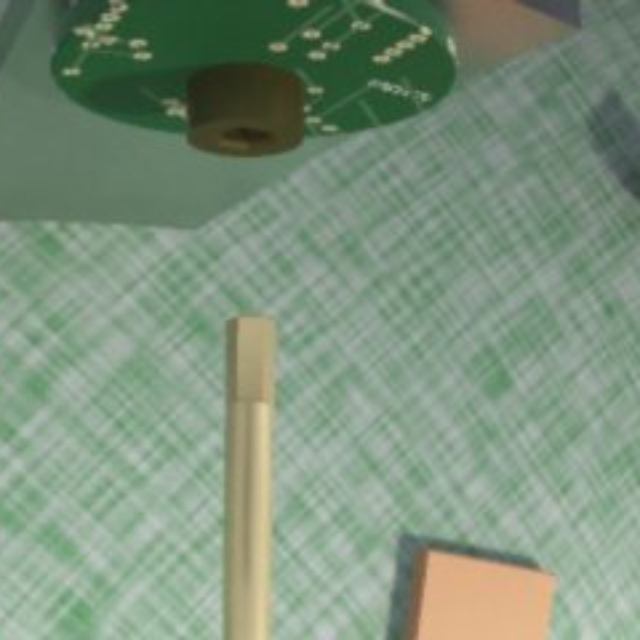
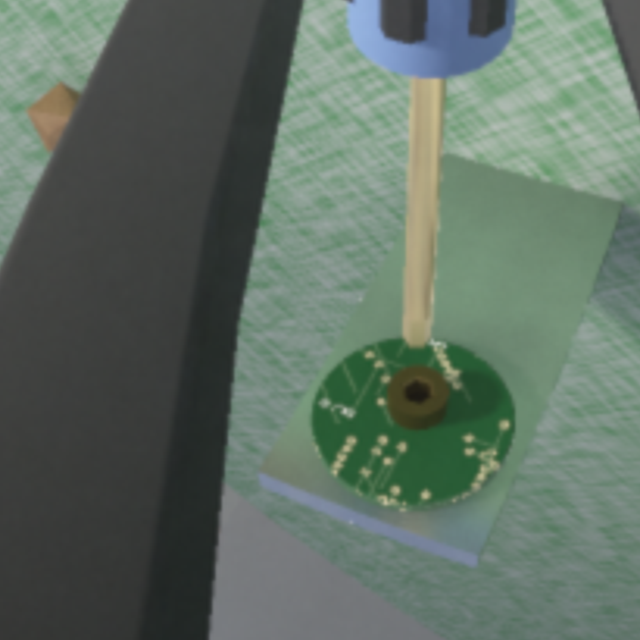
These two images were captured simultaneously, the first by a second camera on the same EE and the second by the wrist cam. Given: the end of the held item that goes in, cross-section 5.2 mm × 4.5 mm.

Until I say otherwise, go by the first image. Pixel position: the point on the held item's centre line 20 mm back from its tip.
[248, 494]

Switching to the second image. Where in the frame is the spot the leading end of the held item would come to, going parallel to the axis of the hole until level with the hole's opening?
[414, 389]

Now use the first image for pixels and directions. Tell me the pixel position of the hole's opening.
[244, 138]

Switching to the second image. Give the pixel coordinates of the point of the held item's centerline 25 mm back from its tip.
[420, 265]

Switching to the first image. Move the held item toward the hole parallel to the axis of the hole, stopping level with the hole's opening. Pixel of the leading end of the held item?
[251, 139]

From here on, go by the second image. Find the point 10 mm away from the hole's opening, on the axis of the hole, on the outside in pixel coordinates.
[419, 367]

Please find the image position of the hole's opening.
[418, 390]

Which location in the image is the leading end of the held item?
[416, 337]

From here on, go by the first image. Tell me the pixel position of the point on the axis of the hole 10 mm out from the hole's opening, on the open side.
[244, 218]

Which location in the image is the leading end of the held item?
[250, 317]

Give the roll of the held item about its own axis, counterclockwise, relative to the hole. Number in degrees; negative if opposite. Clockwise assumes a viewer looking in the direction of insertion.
24.0

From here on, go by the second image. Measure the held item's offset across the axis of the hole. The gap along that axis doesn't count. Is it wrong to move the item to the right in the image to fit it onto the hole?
No

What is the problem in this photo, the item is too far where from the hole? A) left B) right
A
